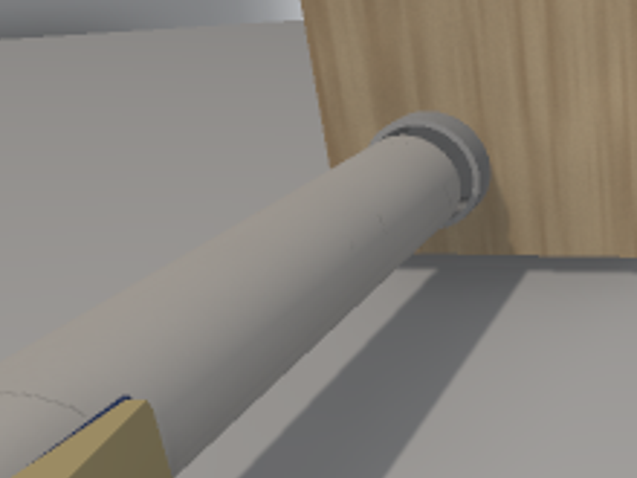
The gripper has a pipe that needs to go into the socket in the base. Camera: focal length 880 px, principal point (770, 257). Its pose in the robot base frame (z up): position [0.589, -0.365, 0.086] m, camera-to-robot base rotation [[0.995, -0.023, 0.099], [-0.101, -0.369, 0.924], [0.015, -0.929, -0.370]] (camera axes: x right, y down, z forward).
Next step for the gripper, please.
It's lined up and straight, so guide it straight in.

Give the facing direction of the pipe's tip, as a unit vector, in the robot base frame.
[0.11, 0.99, 0.00]

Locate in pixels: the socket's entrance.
(422, 175)

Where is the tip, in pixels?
(410, 184)

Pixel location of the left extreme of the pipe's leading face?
(360, 184)

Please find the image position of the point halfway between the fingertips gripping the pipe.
(43, 460)

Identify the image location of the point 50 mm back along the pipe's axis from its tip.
(294, 271)

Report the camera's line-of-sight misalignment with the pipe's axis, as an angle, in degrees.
28 degrees

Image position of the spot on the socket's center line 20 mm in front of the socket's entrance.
(385, 202)

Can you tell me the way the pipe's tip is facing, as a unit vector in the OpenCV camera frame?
[0.01, -0.37, 0.93]

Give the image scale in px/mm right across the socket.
4.4

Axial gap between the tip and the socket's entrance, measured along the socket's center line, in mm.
7 mm

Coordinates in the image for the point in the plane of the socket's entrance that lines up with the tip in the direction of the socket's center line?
(422, 175)

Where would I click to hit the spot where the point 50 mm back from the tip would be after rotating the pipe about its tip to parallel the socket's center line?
(294, 271)
